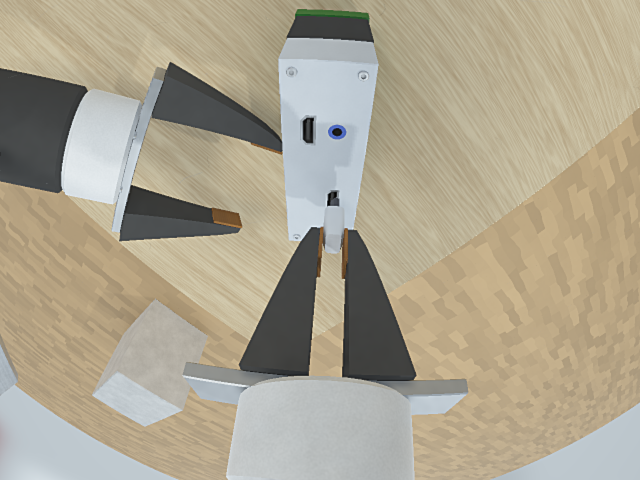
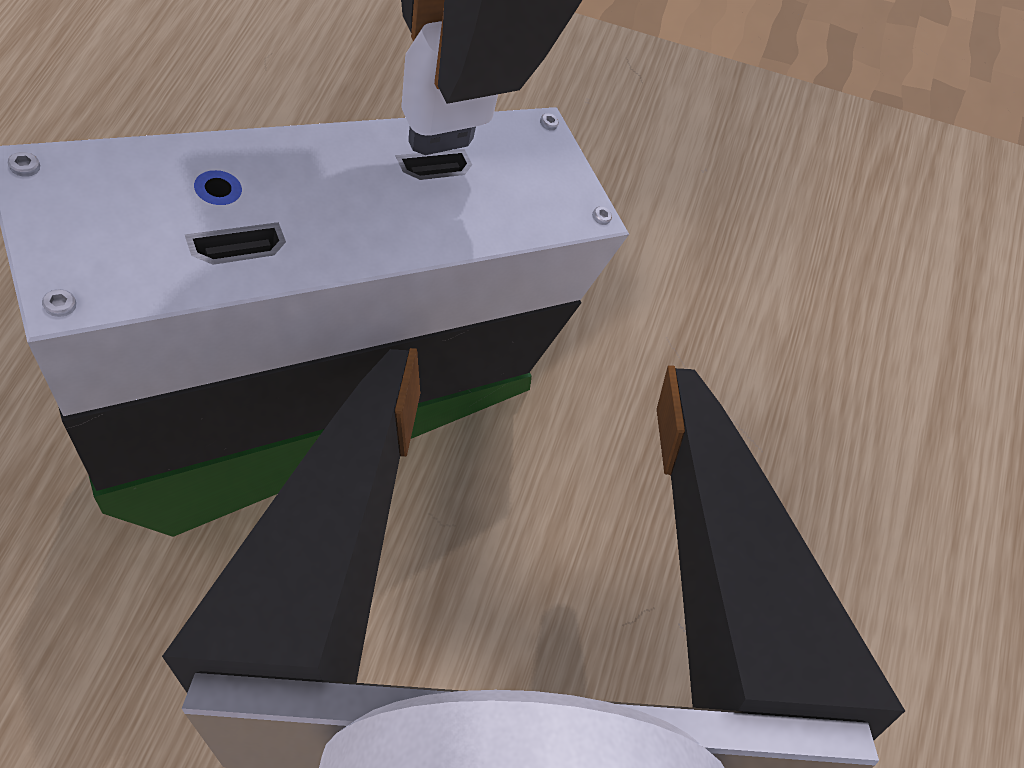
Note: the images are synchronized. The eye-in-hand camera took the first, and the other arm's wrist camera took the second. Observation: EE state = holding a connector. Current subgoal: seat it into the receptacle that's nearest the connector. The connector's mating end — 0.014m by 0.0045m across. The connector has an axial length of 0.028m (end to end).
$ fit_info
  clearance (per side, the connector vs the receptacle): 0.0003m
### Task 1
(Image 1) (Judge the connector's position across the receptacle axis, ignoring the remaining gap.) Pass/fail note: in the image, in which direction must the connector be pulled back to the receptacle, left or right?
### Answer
Left

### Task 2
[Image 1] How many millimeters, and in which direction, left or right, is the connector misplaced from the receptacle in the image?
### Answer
1.6 mm, right

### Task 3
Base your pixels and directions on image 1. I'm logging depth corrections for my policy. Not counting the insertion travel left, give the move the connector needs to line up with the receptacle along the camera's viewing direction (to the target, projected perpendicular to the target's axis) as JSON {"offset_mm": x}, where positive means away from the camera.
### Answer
{"offset_mm": -1.0}

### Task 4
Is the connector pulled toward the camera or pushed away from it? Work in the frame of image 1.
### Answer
pushed

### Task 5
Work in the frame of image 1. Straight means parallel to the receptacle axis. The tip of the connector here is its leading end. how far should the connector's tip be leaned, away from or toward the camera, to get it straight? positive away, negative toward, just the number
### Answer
-8.7°
